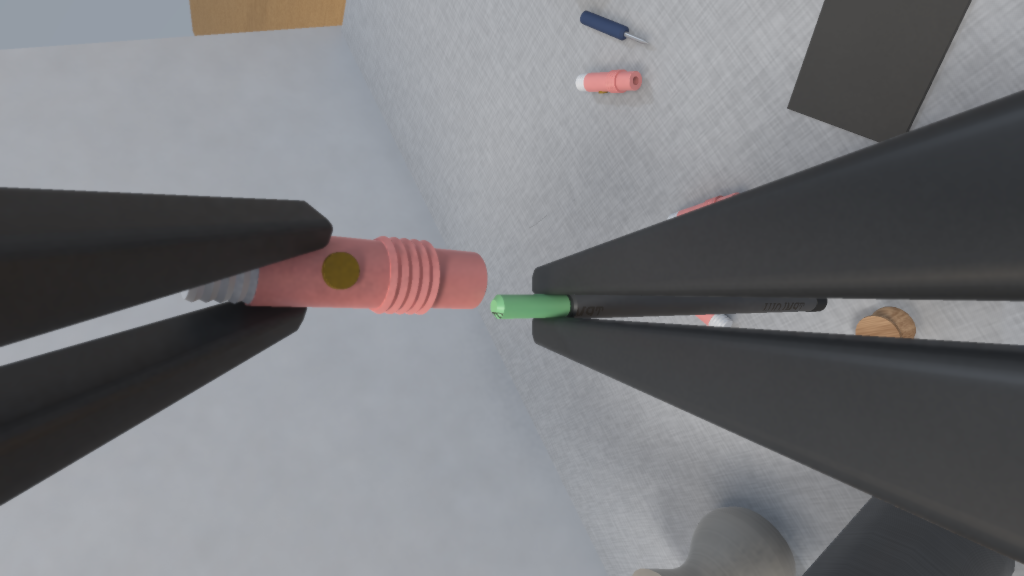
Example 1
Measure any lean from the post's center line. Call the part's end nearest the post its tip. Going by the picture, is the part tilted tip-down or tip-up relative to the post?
tip-down

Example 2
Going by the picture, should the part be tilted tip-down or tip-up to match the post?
tip-up

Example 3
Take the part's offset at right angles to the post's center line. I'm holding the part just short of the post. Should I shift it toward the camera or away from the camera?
I should shift it toward the camera.

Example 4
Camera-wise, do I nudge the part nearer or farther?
nearer

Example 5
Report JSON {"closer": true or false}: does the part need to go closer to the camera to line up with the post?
{"closer": true}

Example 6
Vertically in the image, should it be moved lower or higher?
Lower

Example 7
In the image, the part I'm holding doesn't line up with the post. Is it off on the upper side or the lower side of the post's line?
upper

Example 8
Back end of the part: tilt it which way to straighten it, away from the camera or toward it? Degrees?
Away from the camera, 7.5°

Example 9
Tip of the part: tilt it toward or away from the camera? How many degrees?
Toward, 7.5°
